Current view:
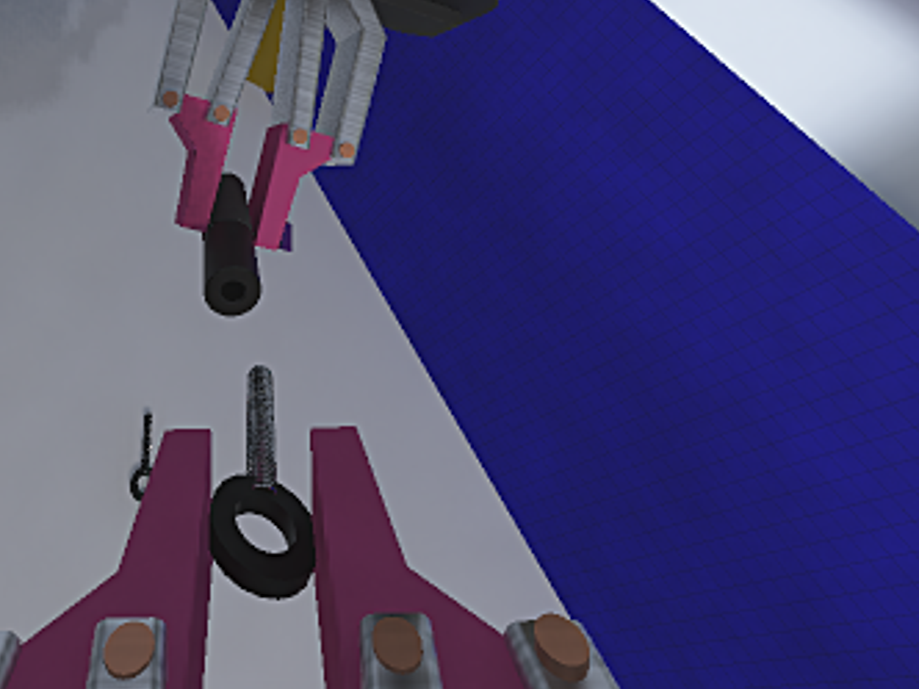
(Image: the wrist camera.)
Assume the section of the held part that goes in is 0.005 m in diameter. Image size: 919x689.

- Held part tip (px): [260, 376]
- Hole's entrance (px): [232, 292]
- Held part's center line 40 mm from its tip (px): [262, 569]
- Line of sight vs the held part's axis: 33°
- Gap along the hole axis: 29.3 mm
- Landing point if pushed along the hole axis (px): [247, 281]

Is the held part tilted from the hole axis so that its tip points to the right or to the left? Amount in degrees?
Right, 4°

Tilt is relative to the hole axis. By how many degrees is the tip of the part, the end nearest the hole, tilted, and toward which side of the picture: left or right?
4° to the right

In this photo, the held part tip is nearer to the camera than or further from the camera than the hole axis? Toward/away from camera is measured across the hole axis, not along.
Nearer

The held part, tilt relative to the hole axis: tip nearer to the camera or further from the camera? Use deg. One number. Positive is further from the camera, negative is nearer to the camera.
11

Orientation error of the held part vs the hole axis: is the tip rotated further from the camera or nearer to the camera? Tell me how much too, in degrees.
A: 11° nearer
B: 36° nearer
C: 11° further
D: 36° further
C

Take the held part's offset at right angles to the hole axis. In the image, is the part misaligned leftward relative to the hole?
No
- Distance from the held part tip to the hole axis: 4.6 mm
